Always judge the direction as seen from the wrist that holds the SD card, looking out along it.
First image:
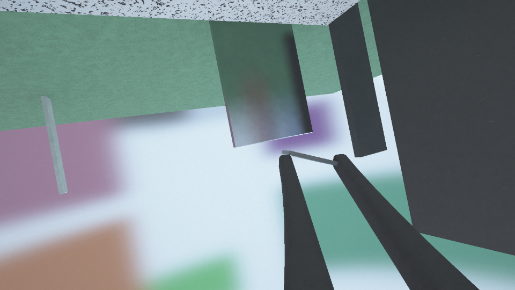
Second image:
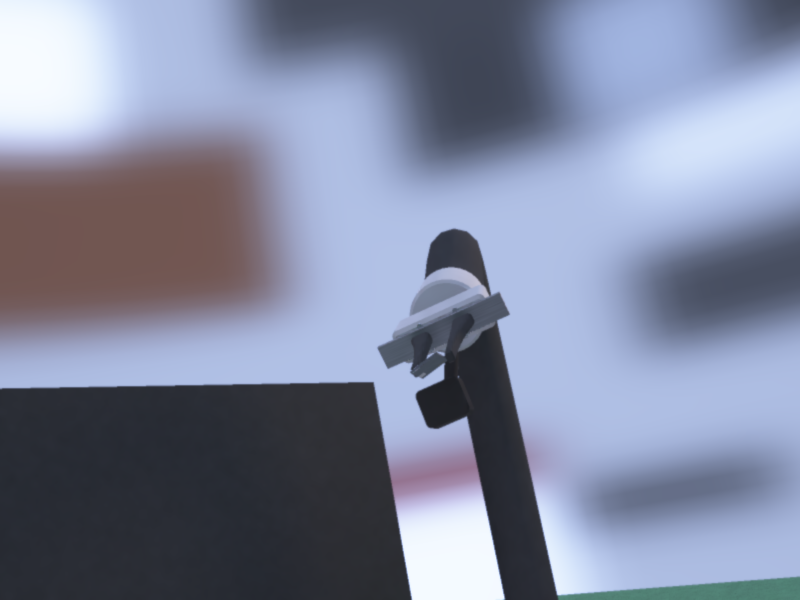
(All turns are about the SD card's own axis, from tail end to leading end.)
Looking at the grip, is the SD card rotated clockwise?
yes
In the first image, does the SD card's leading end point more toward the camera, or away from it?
away
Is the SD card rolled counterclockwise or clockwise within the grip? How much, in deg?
clockwise, 13 degrees
